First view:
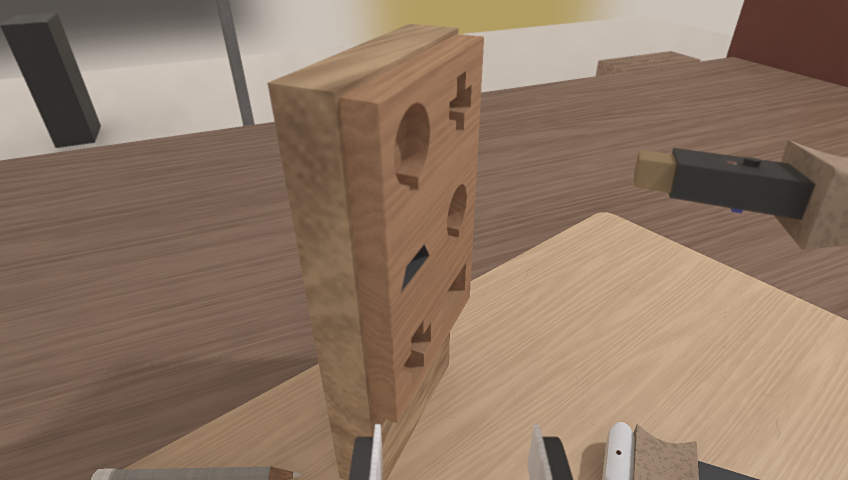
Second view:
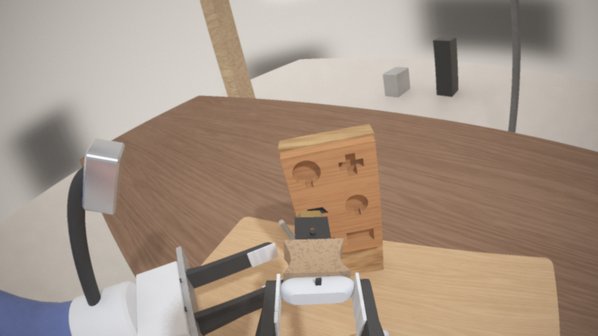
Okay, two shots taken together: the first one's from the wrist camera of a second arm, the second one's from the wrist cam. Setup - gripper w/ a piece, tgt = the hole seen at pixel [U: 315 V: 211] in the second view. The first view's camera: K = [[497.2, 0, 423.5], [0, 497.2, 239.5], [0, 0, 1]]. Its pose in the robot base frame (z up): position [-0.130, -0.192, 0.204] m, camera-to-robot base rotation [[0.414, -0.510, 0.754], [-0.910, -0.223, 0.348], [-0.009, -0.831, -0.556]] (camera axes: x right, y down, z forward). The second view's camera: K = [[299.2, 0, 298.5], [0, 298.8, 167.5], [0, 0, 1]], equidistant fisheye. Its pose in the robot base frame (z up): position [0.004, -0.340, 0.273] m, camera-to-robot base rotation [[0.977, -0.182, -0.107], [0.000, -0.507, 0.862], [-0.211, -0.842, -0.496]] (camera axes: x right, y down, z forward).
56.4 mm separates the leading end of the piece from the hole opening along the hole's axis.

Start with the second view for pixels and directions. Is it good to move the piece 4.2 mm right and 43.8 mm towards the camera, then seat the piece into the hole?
Not yet. That move goes the wrong way. Twist the piece 12 degrees counterclockwise, as seen from its tail end. Shift the piece 4.2 mm right and 43.8 mm away from the camera. Then push it straight in.
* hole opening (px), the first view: (415, 264)
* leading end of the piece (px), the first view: (636, 165)
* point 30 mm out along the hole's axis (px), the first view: (507, 288)
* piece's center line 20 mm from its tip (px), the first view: (734, 180)
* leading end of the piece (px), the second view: (310, 214)
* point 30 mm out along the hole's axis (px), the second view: (317, 235)
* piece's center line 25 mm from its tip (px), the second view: (312, 241)
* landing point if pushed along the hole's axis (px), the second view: (307, 168)
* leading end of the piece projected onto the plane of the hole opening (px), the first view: (415, 130)
